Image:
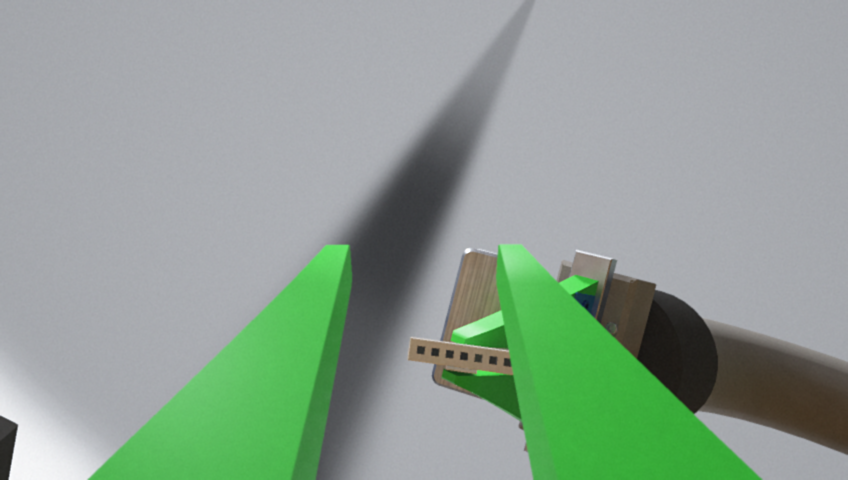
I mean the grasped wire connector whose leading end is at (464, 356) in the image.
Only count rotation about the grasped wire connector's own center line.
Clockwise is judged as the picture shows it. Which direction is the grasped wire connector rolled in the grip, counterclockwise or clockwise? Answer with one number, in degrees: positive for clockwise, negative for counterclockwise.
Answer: -7

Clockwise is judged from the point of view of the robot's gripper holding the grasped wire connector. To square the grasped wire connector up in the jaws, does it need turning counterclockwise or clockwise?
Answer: Counterclockwise

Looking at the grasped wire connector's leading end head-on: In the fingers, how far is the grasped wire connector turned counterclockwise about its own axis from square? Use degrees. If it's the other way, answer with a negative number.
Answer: 7
